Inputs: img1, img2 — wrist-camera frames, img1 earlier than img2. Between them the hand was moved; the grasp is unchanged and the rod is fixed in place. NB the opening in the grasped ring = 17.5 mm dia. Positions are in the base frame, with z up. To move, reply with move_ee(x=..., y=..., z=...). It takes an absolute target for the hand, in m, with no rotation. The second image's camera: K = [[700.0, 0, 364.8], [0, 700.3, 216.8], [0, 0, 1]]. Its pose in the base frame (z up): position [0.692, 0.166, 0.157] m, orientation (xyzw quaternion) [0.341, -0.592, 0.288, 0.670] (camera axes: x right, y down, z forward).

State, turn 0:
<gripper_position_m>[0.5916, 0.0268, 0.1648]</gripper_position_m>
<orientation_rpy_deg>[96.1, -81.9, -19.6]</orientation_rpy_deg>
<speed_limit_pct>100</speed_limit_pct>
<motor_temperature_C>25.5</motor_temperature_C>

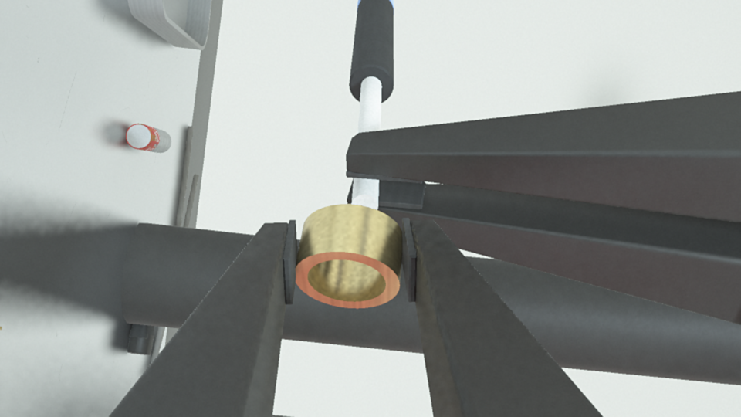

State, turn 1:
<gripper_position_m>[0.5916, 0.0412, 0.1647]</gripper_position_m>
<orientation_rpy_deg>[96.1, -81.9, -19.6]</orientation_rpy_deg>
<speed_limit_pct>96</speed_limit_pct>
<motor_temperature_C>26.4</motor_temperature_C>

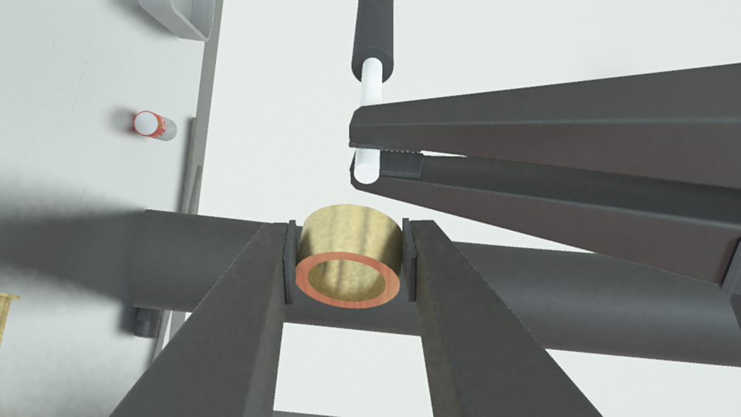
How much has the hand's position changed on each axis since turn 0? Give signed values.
[0.0000, 0.0144, -0.0001]
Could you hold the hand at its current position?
move_ee(x=0.5916, y=0.0412, z=0.1647)
